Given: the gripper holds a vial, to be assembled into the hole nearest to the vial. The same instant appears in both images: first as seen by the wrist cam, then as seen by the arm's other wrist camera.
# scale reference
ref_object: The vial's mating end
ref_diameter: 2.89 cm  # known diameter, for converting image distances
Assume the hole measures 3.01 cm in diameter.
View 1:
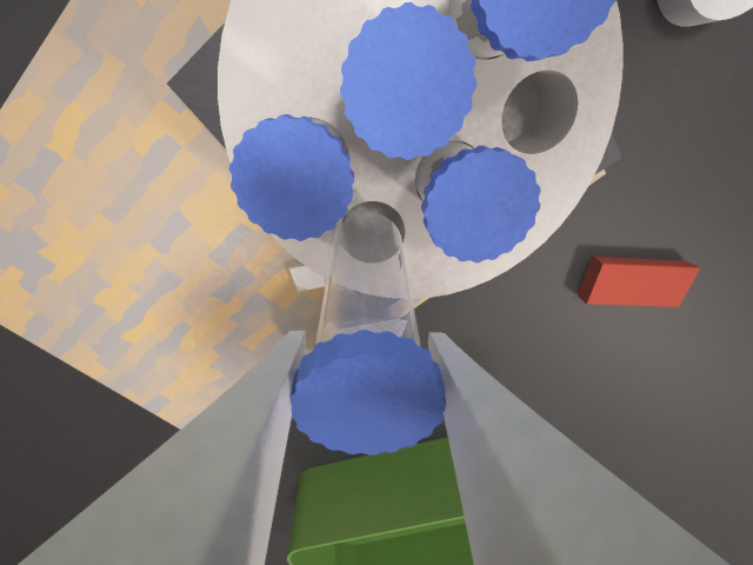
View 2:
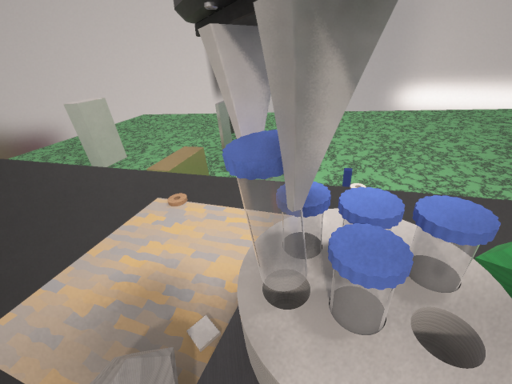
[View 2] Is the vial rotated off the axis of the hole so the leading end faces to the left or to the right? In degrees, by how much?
5 degrees right
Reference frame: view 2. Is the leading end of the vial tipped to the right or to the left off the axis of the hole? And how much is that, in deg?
5 degrees right
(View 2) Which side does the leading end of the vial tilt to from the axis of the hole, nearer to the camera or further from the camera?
further
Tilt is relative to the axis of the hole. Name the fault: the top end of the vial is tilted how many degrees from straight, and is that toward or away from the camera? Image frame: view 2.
2 degrees toward the camera
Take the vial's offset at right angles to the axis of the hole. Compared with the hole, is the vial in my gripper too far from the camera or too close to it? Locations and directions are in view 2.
It's too far from the camera.
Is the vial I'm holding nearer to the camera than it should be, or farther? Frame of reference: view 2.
It's farther than it should be.
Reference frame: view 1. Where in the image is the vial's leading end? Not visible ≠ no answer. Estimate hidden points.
(367,243)
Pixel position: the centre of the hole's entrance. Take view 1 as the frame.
(372,233)
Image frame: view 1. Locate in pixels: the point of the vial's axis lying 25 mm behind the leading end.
(367,274)
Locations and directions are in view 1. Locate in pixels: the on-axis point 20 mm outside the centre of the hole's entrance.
(373,251)
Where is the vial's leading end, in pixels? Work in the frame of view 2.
(283,271)
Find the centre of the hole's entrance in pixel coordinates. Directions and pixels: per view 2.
(286,287)
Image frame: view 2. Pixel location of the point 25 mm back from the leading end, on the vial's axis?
(278,241)
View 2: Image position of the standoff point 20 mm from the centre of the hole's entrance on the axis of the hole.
(285,265)
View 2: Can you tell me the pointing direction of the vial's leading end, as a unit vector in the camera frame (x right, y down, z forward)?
[0.17, 0.84, 0.52]
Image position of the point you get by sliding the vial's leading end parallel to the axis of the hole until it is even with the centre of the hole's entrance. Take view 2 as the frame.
(284,284)
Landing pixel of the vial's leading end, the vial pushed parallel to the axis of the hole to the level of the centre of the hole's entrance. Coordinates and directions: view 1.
(367,233)
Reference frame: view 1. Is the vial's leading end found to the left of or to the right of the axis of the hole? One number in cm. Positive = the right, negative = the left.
-0.2
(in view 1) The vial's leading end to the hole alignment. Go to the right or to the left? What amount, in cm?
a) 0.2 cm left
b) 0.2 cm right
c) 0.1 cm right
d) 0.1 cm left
b
